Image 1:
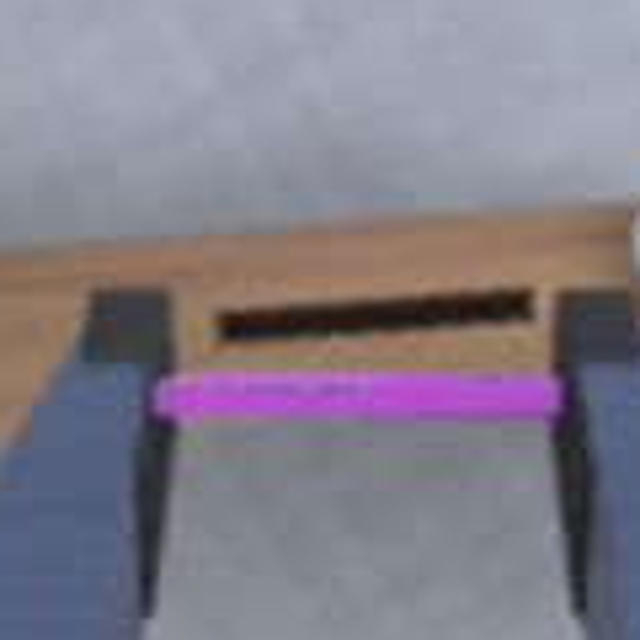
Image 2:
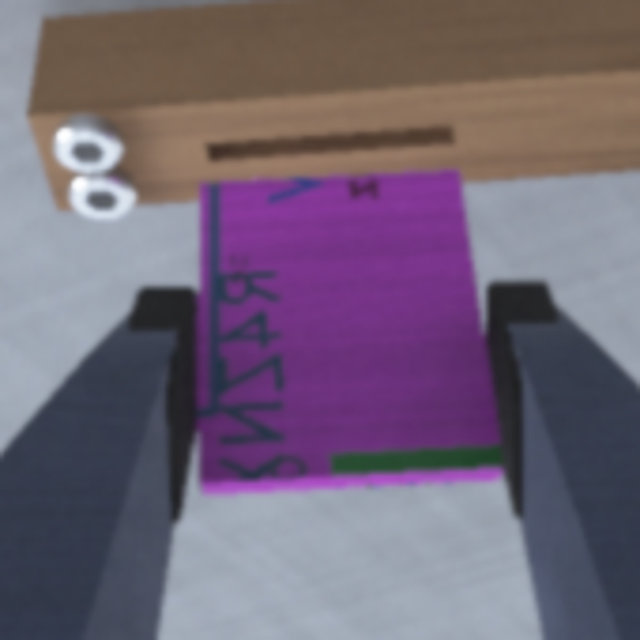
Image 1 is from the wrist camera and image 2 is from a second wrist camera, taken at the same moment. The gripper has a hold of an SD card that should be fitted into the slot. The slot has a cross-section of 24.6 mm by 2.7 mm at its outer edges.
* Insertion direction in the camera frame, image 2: [0.00, -0.71, 0.70]
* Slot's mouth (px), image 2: [329, 143]
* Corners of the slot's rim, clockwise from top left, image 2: [204, 143], [453, 125], [454, 144], [208, 161]

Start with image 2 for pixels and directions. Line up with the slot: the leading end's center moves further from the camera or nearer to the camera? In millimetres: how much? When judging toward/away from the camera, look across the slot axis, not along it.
Further, 5.5 mm

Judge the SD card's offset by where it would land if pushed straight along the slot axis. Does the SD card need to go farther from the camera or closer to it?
Farther from the camera, by 5.5 mm.
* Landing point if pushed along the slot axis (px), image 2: [328, 105]

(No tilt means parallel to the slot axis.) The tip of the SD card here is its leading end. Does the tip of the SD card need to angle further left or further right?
Further right

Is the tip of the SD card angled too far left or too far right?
Too far left
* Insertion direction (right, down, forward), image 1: [0.00, 0.01, 1.00]

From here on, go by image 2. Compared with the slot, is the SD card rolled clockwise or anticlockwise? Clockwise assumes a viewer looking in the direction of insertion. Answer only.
Clockwise
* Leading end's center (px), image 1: [375, 386]
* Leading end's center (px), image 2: [329, 182]
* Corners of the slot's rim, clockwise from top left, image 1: [213, 310], [532, 286], [535, 321], [216, 346]
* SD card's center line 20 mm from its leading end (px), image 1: [364, 394]
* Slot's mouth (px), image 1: [374, 316]
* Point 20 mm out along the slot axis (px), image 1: [375, 304]
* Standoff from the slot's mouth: 9.8 mm
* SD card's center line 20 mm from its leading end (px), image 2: [342, 357]
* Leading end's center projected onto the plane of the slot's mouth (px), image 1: [375, 388]
